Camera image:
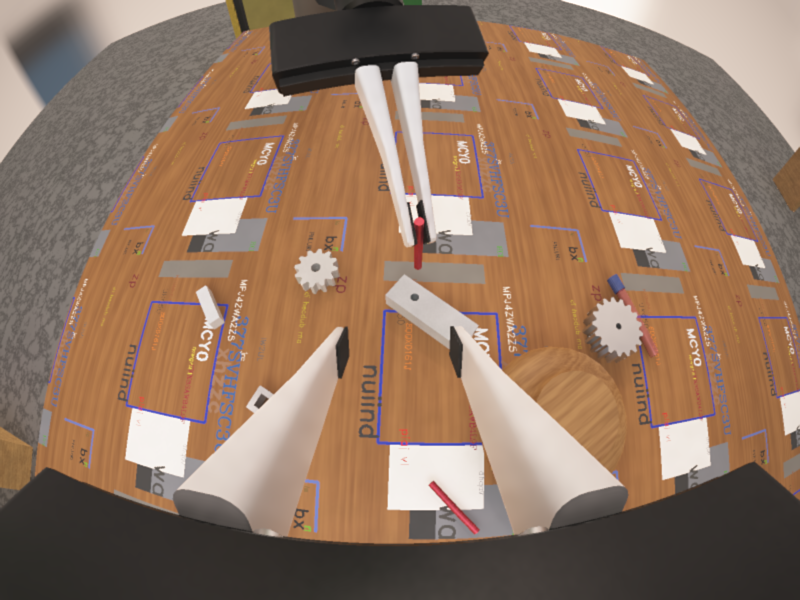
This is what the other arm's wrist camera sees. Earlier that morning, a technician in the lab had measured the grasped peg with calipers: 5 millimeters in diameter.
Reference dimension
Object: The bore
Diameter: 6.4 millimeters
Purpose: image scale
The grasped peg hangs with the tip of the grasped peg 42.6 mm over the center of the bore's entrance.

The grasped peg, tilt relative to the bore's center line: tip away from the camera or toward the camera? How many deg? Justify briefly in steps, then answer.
If it were straight, the grasped peg would be seen about 32° from end-on
It's seen about 29° from end-on
Its tail end leans 32 - 29 = 3° toward the camera, so its tip points away from the camera
=> away, 3 deg
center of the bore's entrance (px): (414, 297)
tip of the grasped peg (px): (417, 266)
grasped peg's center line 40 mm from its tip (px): (418, 229)
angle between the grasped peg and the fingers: 63 deg
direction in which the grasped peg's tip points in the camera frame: [0.03, 0.39, 0.92]
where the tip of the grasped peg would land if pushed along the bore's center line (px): (415, 297)
